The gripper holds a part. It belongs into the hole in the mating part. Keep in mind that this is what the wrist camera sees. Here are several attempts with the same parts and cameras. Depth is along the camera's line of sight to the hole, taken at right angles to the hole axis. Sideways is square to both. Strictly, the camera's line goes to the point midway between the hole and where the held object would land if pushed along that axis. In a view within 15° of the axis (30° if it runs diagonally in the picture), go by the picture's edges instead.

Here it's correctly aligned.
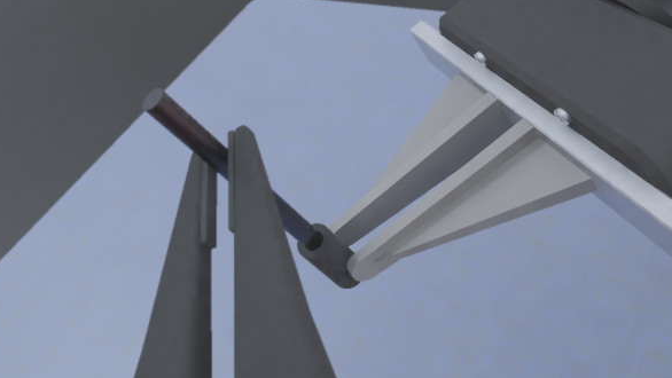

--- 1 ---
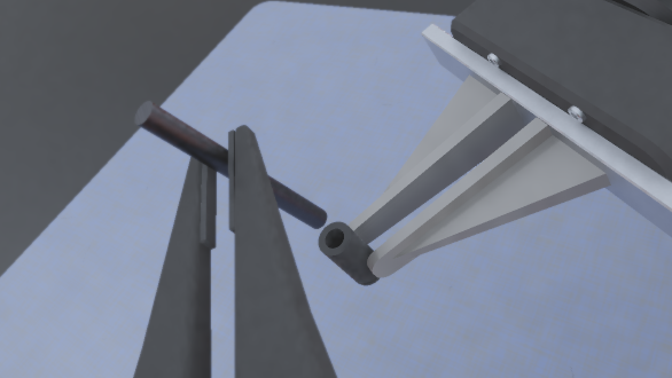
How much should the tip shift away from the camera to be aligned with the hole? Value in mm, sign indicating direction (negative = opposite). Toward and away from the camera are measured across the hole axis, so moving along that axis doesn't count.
0.7

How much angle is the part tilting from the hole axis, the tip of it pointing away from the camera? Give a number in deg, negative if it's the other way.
0

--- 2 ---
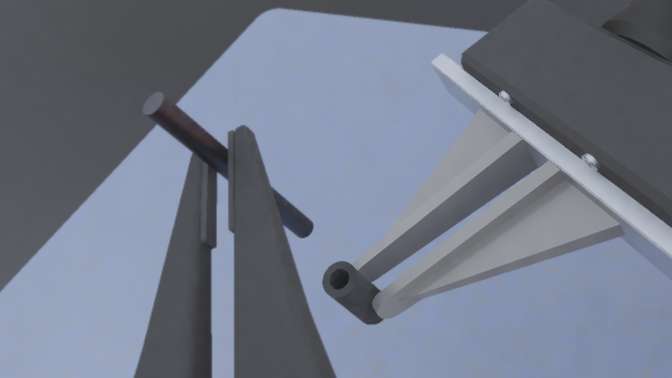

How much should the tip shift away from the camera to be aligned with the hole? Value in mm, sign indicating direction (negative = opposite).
-8.4

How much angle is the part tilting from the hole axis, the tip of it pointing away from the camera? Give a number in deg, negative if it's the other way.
2

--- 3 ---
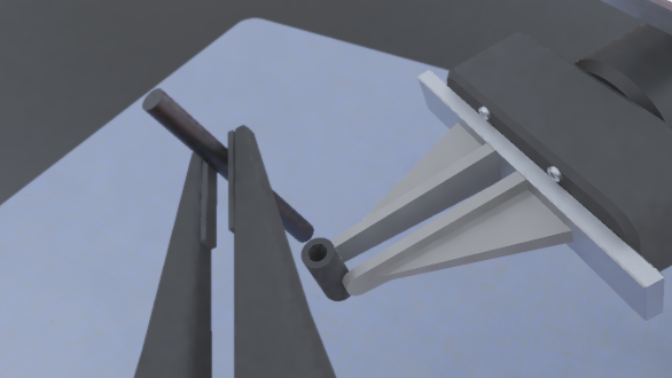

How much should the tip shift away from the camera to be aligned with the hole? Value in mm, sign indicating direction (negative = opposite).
7.6

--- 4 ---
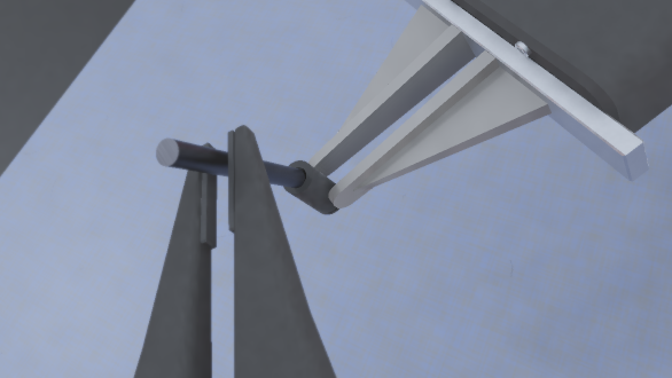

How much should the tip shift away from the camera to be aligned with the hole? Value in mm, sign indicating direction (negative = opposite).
1.2

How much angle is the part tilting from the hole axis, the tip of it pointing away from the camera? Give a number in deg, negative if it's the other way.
13

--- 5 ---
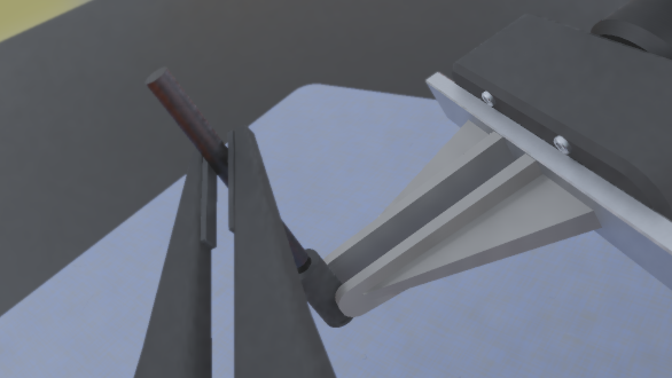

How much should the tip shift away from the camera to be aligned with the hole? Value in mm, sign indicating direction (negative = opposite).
3.3

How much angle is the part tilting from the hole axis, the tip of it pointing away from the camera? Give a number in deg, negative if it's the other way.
1

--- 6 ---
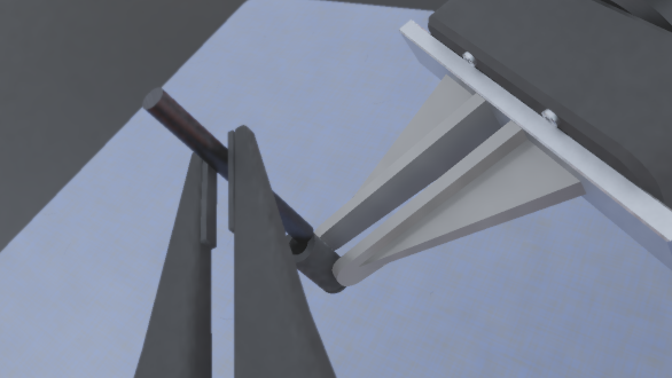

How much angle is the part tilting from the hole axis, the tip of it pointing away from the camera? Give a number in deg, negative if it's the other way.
0

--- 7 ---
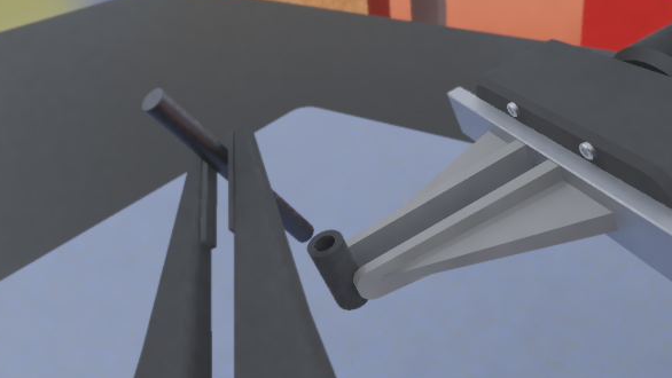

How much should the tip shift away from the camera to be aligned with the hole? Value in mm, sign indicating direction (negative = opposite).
0.2

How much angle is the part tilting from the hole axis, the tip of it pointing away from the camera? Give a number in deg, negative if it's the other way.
15
